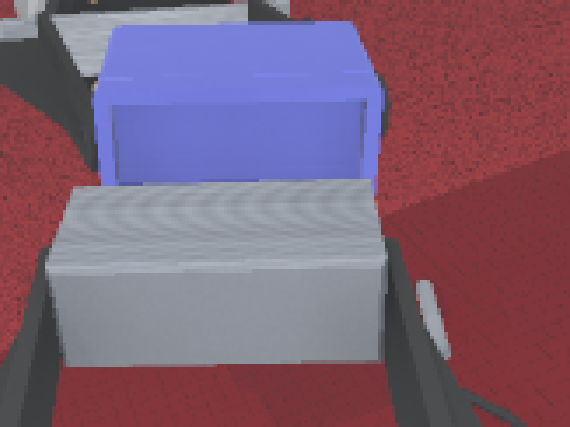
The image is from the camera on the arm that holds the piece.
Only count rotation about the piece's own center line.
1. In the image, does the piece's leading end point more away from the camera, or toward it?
away
